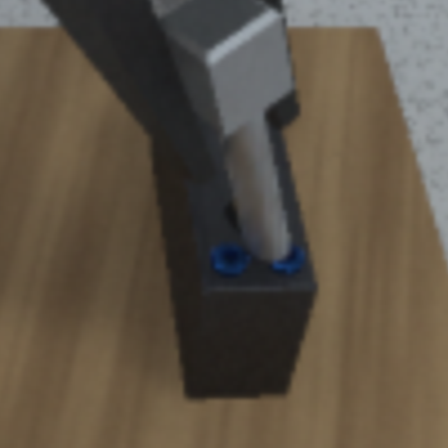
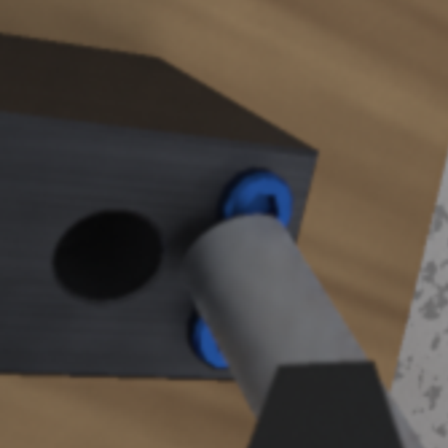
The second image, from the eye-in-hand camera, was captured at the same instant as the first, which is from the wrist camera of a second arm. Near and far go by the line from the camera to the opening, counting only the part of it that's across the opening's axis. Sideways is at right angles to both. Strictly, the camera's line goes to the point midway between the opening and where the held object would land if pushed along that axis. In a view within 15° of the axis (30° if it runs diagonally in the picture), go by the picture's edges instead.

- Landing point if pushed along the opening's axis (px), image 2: (218, 241)
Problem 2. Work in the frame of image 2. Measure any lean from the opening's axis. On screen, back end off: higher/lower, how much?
Lower, 15.1°
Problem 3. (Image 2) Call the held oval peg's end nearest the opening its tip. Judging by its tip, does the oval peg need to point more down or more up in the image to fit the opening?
down
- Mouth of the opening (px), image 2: (111, 257)
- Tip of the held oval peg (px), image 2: (234, 253)
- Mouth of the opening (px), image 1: (246, 213)
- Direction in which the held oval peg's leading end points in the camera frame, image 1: [0.20, 0.50, 0.84]
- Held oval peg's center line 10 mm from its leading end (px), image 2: (285, 341)
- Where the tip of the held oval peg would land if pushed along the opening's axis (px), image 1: (265, 253)
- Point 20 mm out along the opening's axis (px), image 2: (235, 368)
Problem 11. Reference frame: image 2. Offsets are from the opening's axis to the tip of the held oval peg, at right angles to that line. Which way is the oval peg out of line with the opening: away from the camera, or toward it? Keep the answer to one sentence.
It is out of line away from the camera.
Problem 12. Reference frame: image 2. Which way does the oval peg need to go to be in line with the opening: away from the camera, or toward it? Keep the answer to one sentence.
It needs to go toward the camera.
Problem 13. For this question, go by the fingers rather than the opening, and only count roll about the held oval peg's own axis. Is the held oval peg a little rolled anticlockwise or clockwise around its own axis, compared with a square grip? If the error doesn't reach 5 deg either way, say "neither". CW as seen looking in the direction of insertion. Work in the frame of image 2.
neither
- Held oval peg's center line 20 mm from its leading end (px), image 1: (248, 157)
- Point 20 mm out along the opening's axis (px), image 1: (264, 123)
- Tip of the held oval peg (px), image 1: (267, 242)
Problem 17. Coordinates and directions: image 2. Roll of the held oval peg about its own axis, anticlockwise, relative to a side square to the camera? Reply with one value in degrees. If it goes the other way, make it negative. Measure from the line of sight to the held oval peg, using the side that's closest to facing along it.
-16.4
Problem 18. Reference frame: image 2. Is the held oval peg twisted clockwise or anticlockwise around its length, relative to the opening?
Anticlockwise
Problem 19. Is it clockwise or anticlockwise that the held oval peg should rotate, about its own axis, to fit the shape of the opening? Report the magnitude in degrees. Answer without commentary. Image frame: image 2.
30.0 deg clockwise
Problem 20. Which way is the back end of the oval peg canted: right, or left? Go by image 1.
It's canted left.
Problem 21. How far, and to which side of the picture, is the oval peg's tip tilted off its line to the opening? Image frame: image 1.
16.4° to the right
